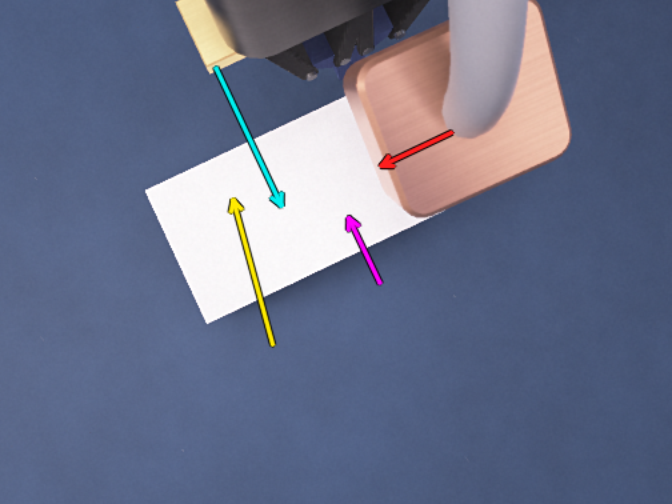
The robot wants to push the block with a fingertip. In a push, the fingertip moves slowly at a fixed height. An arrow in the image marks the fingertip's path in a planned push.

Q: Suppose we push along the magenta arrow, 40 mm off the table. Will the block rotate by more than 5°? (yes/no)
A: yes
